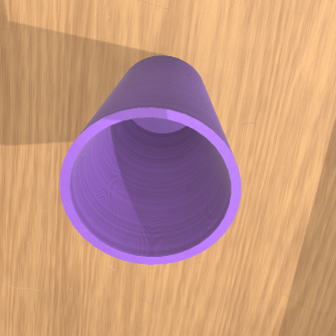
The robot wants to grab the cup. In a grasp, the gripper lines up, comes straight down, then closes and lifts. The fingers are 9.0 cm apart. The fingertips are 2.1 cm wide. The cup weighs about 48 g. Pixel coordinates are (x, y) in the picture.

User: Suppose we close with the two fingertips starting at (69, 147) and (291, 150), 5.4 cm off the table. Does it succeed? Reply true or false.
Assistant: true
